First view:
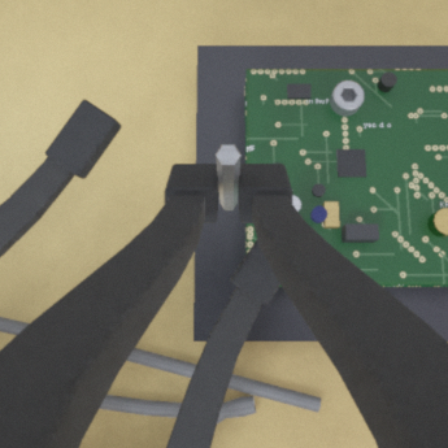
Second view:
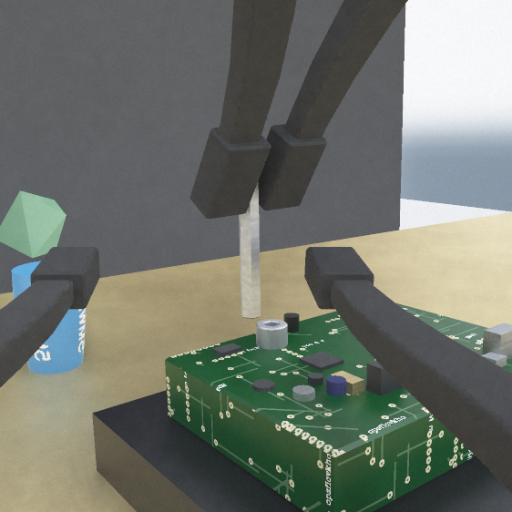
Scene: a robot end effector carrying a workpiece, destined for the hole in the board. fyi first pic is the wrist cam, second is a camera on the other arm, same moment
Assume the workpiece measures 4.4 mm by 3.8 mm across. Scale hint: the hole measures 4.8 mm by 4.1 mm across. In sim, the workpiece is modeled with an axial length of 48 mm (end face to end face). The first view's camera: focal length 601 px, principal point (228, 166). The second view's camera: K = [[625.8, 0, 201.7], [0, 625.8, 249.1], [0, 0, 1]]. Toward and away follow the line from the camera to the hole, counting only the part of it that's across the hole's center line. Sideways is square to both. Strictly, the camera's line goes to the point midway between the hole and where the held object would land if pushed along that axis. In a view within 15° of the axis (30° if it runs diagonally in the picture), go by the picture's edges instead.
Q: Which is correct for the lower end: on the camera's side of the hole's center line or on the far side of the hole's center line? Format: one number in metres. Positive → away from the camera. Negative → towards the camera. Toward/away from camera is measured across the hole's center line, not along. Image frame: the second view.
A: -0.0508

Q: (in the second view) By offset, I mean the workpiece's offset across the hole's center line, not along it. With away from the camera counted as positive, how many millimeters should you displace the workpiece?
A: 50.8 mm

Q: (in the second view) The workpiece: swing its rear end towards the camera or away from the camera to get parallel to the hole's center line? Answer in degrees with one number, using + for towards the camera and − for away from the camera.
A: 0

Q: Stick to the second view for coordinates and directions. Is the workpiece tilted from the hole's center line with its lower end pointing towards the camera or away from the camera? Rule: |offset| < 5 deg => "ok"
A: ok

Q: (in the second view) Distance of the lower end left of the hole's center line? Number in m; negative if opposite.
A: 0.0050

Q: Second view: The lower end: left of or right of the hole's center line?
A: left

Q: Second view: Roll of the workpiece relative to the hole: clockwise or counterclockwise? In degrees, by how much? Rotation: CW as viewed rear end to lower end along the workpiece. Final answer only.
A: 0 deg

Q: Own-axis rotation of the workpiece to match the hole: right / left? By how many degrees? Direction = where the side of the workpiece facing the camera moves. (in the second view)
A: 0 deg

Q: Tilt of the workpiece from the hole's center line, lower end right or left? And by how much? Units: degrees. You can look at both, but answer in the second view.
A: 0 deg
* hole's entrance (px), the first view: (349, 94)
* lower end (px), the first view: (228, 202)
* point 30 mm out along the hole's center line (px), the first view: (372, 51)
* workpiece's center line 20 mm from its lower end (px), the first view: (228, 186)
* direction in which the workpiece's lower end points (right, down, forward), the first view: [0.00, 0.24, 0.97]
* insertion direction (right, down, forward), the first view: [0.00, 0.24, 0.97]
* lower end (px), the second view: (250, 316)
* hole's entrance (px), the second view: (271, 323)
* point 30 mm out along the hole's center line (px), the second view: (270, 223)
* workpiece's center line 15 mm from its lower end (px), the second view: (249, 246)
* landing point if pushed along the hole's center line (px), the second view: (252, 399)
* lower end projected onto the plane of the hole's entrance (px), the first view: (228, 214)
